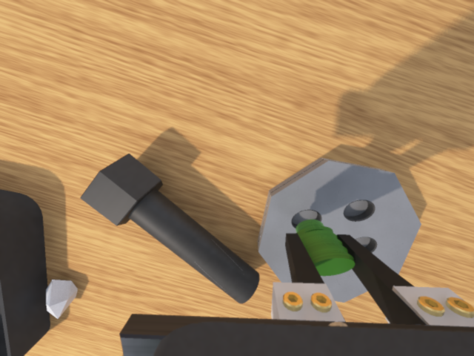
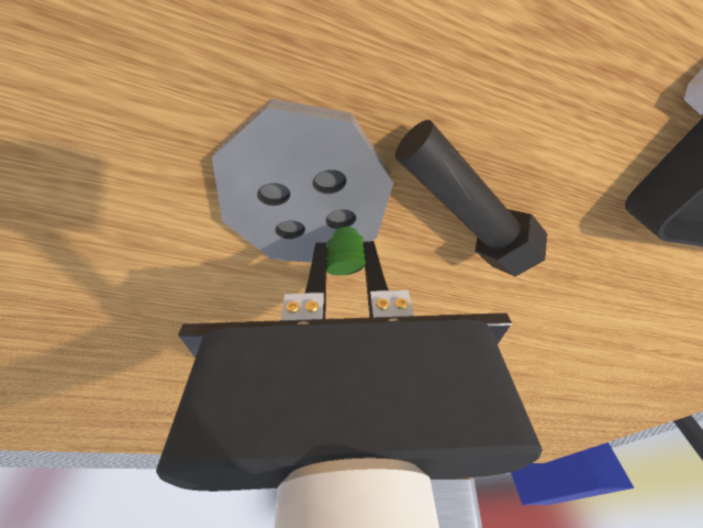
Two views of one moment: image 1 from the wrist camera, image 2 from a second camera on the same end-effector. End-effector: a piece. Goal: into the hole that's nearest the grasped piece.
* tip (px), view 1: (309, 227)
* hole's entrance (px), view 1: (306, 220)
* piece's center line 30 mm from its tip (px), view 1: (330, 265)
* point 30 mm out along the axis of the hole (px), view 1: (324, 246)
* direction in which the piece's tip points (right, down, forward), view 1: [0.02, -0.35, 0.94]
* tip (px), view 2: (345, 234)
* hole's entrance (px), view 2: (340, 219)
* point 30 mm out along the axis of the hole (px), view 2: (341, 253)
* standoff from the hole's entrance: 12.4 mm
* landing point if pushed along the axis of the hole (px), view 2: (344, 221)
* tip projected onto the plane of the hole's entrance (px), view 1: (303, 218)

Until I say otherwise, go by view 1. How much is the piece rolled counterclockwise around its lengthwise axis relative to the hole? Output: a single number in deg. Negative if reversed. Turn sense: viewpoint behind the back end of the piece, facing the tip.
-2

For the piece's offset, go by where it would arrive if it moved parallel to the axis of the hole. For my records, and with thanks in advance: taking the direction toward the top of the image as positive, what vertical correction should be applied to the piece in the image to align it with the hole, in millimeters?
-1.5 mm

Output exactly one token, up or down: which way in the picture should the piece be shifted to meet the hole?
down

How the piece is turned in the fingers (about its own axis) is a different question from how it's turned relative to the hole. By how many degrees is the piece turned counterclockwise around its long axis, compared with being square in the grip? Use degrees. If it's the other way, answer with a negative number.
11

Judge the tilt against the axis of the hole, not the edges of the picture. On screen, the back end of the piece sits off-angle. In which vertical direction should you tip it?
Up

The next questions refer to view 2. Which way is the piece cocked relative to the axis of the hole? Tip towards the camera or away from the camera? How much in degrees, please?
away, 6°
